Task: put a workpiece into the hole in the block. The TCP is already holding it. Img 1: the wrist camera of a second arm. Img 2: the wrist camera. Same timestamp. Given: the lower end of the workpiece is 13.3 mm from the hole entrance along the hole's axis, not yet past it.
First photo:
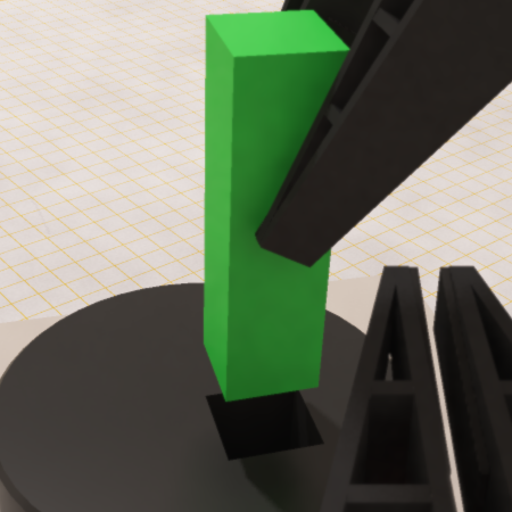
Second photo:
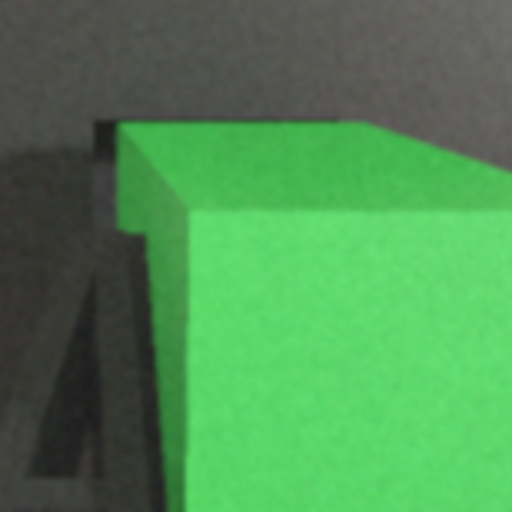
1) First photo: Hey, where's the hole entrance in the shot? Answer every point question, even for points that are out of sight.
[263, 419]
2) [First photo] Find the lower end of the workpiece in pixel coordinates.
[259, 364]
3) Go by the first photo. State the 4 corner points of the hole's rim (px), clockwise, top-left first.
[205, 395], [295, 381], [324, 443], [228, 460]
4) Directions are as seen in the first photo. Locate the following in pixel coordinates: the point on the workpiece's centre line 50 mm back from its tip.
[271, 112]
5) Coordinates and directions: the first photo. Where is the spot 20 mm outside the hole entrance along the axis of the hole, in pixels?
[267, 336]
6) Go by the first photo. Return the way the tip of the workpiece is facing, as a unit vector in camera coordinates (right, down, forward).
[-0.06, 0.81, 0.59]
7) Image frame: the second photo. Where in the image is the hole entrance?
[214, 240]
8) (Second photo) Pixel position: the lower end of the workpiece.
[239, 245]
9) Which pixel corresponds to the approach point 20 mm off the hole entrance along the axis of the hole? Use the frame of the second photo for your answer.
[241, 273]
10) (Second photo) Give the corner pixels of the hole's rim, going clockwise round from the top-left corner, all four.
[93, 118], [339, 118], [333, 360], [92, 360]
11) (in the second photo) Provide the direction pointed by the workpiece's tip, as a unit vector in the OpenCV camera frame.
[0.00, -0.16, 0.99]
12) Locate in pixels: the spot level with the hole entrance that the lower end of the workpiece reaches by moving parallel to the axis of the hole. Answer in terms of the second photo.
[222, 226]
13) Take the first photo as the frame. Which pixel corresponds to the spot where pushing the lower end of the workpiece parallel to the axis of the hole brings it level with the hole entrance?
[257, 418]
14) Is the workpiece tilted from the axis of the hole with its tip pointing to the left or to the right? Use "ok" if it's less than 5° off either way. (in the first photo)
ok
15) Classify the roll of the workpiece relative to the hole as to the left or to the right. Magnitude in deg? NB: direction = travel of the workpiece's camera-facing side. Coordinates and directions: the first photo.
0°
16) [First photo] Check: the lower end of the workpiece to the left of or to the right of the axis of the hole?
left
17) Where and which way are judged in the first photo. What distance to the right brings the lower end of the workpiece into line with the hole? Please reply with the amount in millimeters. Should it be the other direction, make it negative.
1.2
